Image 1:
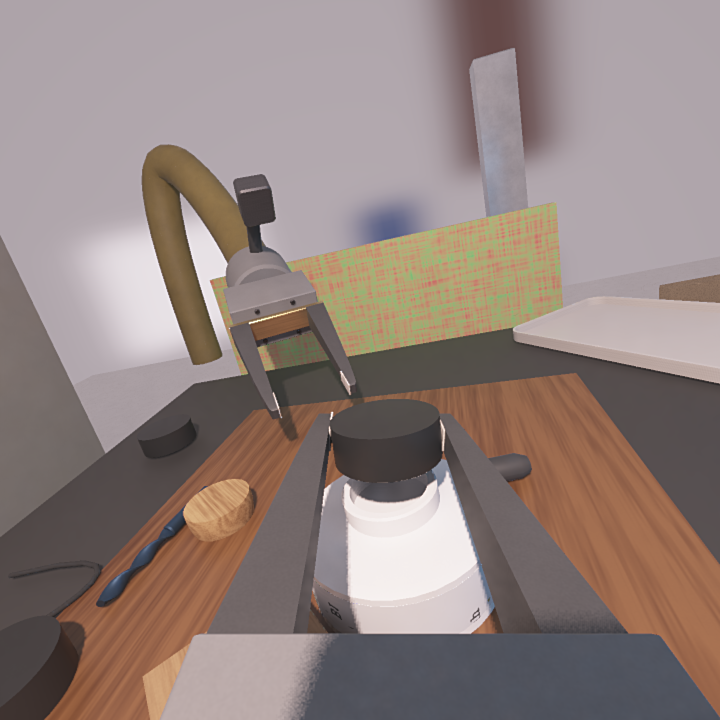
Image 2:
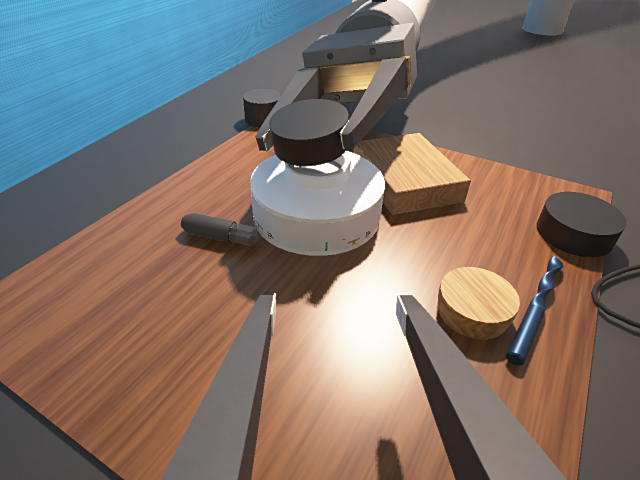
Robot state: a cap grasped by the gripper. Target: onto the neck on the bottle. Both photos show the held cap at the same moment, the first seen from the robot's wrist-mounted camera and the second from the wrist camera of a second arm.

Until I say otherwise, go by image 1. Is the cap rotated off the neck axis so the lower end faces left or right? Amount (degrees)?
left, 5.9°
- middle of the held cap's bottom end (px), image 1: [388, 455]
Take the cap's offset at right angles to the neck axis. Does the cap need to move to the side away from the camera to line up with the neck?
No
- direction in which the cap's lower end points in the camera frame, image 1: [0.12, 0.97, 0.21]
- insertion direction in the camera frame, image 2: [-0.01, 0.77, 0.63]
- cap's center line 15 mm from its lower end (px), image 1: [384, 424]
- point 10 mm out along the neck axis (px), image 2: [318, 145]
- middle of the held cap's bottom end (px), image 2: [311, 144]
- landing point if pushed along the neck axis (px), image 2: [311, 161]
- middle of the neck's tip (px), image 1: [388, 485]
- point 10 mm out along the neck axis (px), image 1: [383, 466]
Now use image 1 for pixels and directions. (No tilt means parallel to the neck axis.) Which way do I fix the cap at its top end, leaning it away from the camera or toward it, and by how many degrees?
Toward the camera, 6.1°
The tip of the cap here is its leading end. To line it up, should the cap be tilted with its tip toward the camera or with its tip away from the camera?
Tilt it 6.1° with its tip away from the camera.
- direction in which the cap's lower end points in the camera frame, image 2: [0.12, 0.72, 0.69]
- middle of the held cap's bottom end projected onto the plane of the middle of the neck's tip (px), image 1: [393, 478]
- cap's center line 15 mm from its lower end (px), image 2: [309, 123]
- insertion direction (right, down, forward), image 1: [0.22, 0.93, 0.31]
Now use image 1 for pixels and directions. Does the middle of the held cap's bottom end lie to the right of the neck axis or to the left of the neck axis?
right
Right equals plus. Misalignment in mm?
3.1 mm
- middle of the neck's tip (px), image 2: [317, 159]
